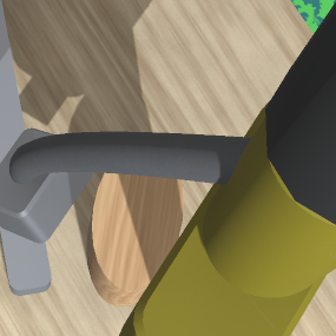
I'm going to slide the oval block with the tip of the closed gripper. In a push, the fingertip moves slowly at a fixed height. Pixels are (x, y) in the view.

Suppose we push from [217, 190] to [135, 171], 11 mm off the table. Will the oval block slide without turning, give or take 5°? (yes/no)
no
